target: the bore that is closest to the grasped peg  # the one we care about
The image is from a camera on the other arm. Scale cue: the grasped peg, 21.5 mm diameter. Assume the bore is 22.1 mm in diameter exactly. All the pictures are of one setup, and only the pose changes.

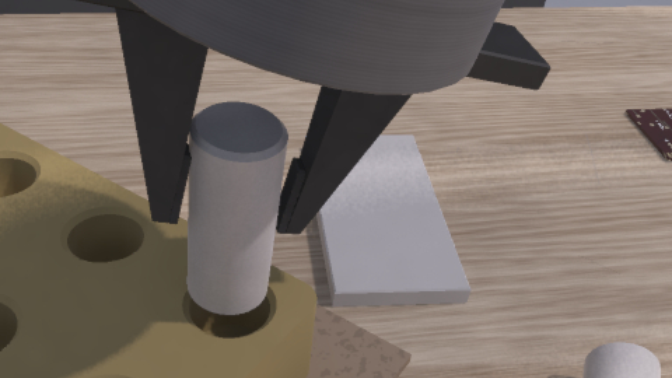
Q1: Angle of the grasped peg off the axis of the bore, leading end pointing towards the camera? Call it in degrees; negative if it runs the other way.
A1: -3

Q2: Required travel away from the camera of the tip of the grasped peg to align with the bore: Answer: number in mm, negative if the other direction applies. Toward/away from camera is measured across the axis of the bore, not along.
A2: -3.0

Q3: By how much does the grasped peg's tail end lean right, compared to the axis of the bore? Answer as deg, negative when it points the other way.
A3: 4
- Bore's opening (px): x=229, y=303
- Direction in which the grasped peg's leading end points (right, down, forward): [-0.14, 0.65, 0.75]
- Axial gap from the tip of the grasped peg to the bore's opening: 3.0 mm

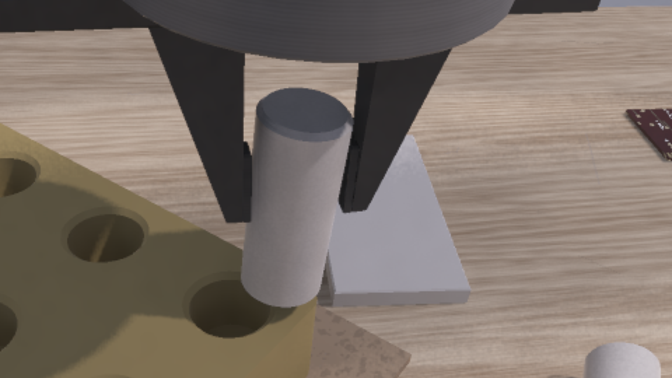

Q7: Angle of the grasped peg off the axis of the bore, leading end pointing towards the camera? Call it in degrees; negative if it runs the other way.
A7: 1

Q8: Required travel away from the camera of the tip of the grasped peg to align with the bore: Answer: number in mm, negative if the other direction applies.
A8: -2.3

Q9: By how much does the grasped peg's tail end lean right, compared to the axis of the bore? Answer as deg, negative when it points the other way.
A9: 4
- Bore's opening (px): x=229, y=303
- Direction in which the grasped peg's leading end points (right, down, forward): [-0.13, 0.70, 0.71]
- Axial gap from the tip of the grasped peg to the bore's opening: 6.1 mm
